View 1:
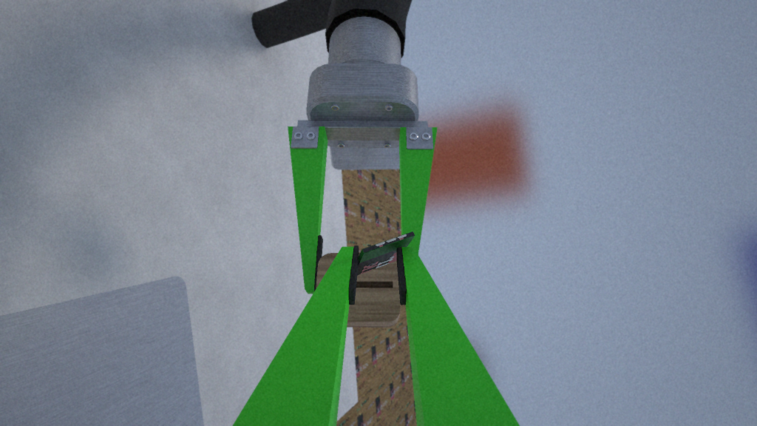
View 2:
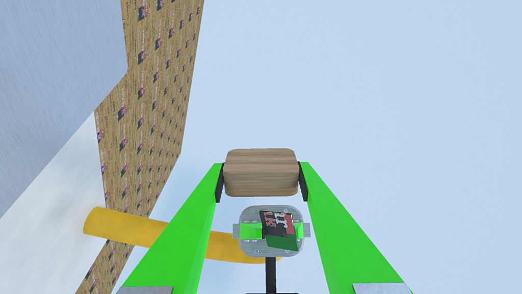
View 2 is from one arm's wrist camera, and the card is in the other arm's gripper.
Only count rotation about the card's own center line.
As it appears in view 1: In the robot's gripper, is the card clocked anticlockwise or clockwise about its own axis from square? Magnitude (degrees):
anticlockwise, 24°

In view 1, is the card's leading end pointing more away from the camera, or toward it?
away

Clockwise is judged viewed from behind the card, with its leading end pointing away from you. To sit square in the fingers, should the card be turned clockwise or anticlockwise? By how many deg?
clockwise, 24°

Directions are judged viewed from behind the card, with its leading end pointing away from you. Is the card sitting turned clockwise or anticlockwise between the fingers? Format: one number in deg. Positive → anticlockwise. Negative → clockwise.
24

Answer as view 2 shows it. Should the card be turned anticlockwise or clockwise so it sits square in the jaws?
anticlockwise
